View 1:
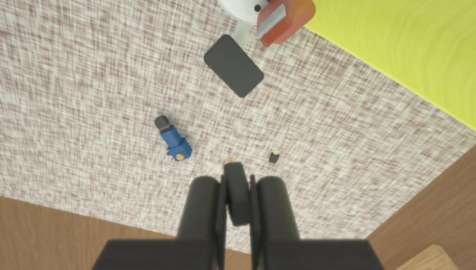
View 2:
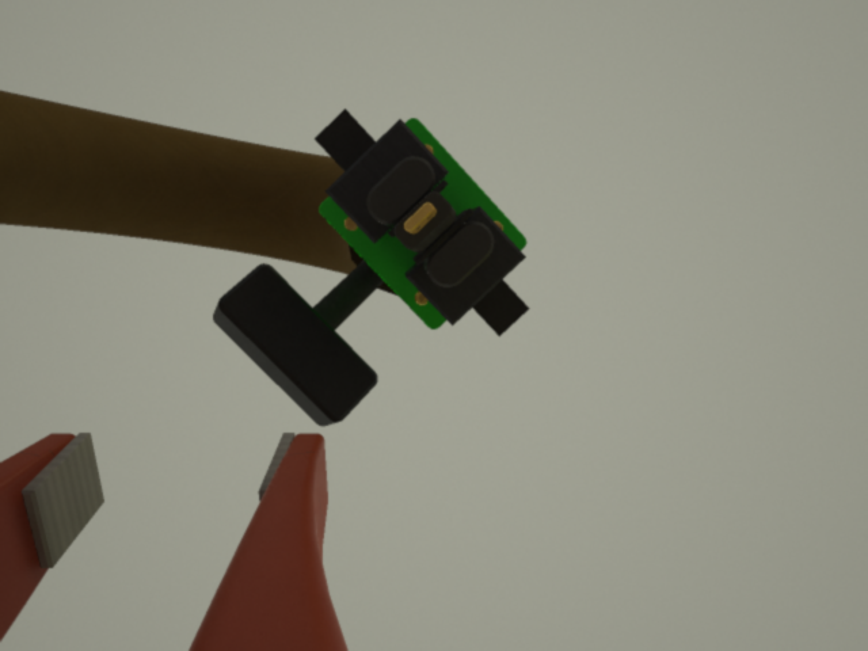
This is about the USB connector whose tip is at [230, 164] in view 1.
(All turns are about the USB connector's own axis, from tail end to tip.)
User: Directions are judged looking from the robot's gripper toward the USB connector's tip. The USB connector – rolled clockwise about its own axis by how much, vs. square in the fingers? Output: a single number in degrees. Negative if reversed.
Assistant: 0
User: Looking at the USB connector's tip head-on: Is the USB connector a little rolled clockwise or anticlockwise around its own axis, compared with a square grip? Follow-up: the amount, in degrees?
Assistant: 0°
